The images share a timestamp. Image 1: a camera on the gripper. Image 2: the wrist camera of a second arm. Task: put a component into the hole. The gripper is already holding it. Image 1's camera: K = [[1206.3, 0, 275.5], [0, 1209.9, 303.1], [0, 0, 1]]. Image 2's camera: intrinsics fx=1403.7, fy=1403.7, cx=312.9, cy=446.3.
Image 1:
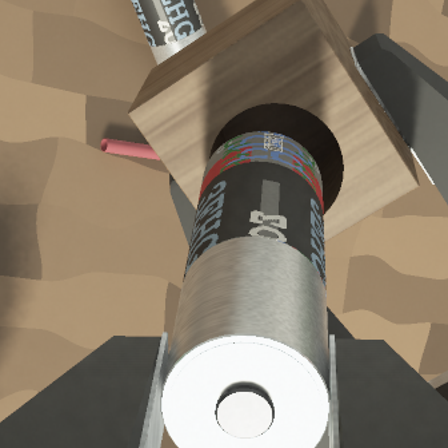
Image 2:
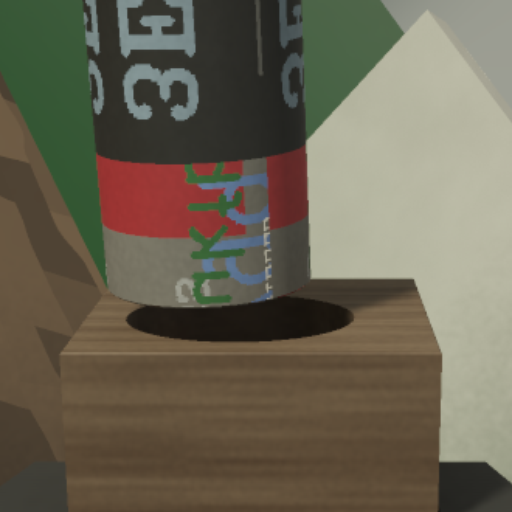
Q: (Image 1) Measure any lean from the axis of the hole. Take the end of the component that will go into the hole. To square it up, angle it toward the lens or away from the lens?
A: Away from the lens

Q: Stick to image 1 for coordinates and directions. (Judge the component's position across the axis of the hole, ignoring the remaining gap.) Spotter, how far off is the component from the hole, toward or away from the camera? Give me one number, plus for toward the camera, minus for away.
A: -2.4 mm

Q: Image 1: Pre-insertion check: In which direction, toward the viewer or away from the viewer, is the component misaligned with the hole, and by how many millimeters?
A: Away from the viewer, 2.4 mm

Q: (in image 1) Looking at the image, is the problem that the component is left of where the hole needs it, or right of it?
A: It's left of it.

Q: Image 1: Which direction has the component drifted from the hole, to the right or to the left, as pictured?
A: It has drifted to the left.
